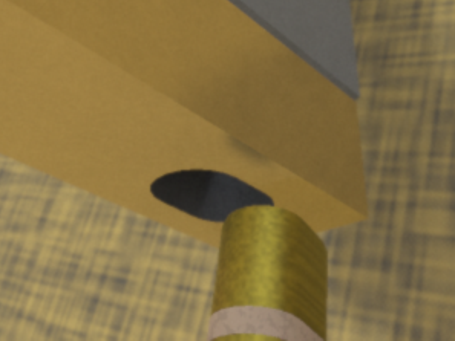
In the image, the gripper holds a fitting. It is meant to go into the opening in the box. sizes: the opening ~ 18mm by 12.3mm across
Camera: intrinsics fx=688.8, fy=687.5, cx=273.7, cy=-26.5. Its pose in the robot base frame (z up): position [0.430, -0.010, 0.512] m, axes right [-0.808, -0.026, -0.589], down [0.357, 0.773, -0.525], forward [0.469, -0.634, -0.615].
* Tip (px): (276, 235)
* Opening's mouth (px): (213, 197)
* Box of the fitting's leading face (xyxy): [226, 205, 325, 262]
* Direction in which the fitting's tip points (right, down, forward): [0.07, -0.69, 0.72]
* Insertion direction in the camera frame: [-0.01, -0.75, 0.66]
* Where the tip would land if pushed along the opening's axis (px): (275, 187)
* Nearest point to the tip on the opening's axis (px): (211, 245)
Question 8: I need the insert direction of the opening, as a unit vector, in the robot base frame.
[0.05, -1.00, 0.00]
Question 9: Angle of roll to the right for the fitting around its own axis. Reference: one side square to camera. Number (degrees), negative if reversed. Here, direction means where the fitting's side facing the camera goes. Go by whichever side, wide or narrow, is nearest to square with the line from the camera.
-28
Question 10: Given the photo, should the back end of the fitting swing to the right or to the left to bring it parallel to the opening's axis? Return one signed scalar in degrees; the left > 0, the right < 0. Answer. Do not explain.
-5
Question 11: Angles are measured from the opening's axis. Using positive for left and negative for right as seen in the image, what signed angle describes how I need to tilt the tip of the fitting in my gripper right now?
5°
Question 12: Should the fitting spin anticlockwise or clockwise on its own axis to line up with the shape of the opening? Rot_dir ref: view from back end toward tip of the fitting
Anticlockwise
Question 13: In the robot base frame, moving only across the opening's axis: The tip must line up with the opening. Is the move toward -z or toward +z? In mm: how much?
+z, 2 mm
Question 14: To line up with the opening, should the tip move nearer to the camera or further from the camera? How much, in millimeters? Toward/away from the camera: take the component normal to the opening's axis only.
Further, 3 mm
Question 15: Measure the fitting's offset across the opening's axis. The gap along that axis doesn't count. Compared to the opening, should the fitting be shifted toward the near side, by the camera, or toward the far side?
Toward the far side, 3 mm.
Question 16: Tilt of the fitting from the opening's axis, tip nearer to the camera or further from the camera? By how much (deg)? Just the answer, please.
Further, 5°
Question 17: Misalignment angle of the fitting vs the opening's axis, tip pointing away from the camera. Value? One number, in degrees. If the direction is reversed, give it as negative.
+5
